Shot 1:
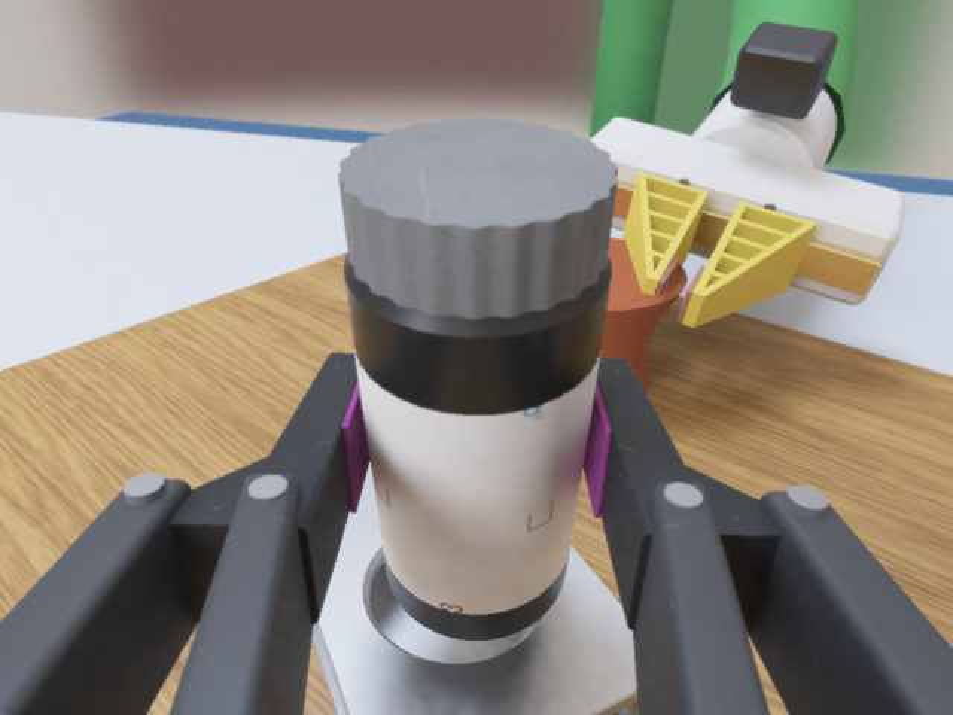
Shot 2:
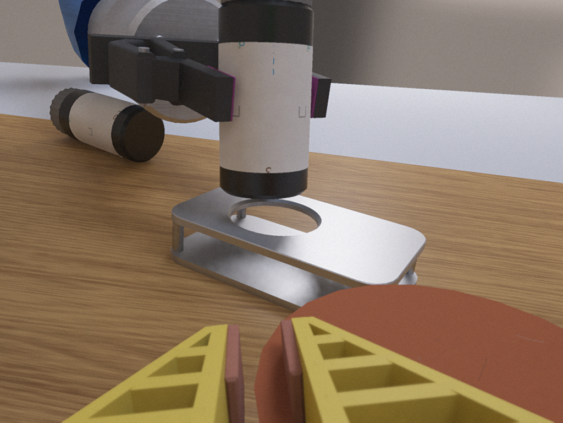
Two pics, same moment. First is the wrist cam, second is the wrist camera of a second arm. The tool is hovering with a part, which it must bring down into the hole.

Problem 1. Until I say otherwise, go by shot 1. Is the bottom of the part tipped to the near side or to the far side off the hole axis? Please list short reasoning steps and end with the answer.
Bottom at [476, 560]
50 mm back along its center line: [477, 380]
If it were straight, that would be at [480, 356]
The difference has a component of 21.7 px to the near side
At about 2.99 px/mm, that's 21.7 / 2.99 = 7.3 mm
Its top leans asin(7.3 / 50) = 8° that way, so its bottom points to the far side
=> far side

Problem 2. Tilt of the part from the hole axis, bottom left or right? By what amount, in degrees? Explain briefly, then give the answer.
Bottom at [476, 560]
50 mm back along its center line: [477, 380]
If it were straight, that would be at [480, 356]
The difference has a component of 3.4 px left
At about 5.87 px/mm, that's 3.4 / 5.87 = 0.6 mm
Its top leans asin(0.6 / 50) = 1° that way, so its bottom points right
=> 1° right

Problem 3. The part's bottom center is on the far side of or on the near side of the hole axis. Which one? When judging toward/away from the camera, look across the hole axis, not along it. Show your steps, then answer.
Shot 1: bottom at [476, 560], hole at [456, 581]
Shot 2: bottom at [263, 190], hole at [274, 215]
Let g be the gap along the axis, d the offset away from shot 1's camera, and s the offset to the right in shot 1
s ≈ 4.4 mm
In shot 1 it looks 4.1 mm out along the axis: 0.66 g + 0.75 d - 0.02 s = 4.1
In shot 2 it looks 10.4 mm out along the axis: 0.92 g - 0.31 d - 0.22 s = 10.4
Solving: g = 11.0 mm, d = -4.1 mm
=> near side
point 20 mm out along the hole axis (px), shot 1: [455, 515]
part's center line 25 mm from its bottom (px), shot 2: [264, 132]
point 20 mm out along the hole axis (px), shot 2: [279, 172]
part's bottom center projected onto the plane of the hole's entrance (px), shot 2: [261, 213]
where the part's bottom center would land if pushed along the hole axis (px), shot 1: [475, 595]

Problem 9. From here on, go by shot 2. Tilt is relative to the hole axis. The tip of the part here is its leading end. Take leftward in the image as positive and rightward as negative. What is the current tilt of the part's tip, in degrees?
-4°
